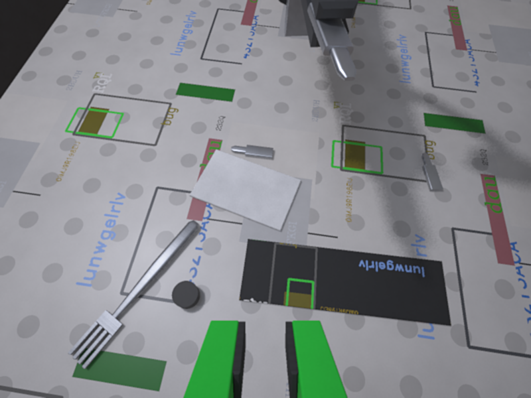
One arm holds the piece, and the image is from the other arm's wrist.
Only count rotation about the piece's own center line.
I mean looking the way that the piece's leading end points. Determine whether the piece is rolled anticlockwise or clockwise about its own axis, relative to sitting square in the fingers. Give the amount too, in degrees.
9° anticlockwise
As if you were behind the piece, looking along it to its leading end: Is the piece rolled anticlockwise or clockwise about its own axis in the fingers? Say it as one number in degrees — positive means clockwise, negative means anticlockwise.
-9
